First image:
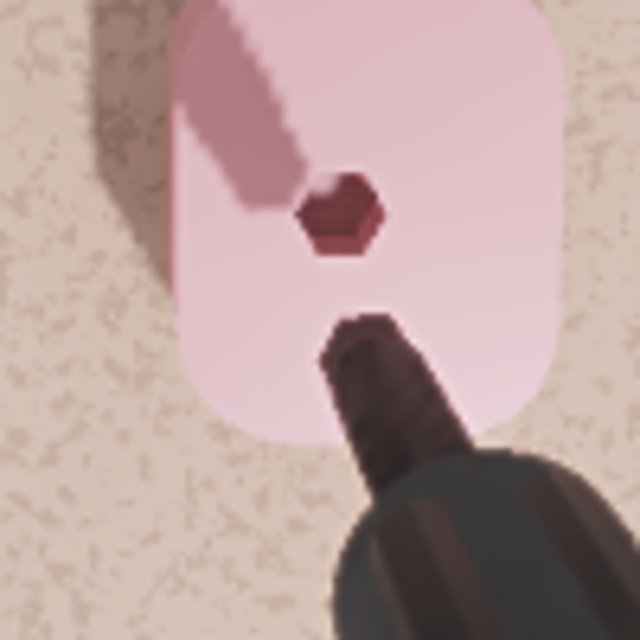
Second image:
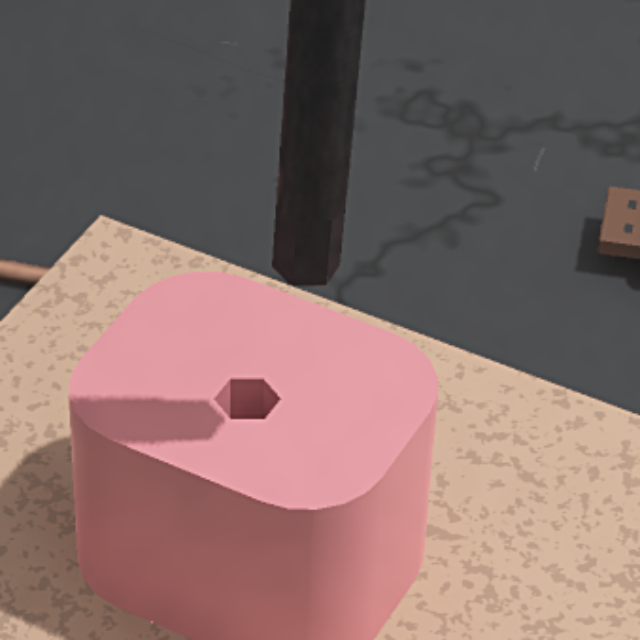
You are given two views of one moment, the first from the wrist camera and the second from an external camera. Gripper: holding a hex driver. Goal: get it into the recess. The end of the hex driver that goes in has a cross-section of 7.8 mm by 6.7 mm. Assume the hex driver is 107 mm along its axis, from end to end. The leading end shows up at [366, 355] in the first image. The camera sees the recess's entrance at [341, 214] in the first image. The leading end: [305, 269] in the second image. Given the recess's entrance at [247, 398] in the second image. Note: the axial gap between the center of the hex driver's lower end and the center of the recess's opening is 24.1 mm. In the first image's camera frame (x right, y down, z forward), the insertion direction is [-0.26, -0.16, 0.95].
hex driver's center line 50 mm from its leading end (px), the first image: [465, 555]
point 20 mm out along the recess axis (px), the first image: [365, 252]
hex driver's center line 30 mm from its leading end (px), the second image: [323, 52]
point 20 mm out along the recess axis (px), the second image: [249, 273]
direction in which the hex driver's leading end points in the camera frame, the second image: [-0.03, 0.70, 0.71]
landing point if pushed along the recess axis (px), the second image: [300, 421]
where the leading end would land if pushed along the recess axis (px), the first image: [337, 299]

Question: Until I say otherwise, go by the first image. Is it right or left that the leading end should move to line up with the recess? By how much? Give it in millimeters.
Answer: right, 0.6 mm

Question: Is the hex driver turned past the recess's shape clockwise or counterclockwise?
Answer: counterclockwise

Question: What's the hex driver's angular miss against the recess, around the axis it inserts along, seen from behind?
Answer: 4 degrees counterclockwise

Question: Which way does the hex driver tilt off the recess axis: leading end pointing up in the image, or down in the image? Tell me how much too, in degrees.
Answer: up, 2 degrees

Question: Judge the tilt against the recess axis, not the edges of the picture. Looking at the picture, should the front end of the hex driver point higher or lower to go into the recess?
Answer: lower

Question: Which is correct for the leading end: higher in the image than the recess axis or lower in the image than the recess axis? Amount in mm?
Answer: lower, 7.4 mm

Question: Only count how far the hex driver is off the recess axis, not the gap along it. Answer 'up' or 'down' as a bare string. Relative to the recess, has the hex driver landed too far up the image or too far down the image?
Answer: down

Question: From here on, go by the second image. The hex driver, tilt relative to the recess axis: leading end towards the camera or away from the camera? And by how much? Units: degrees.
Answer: 0 degrees
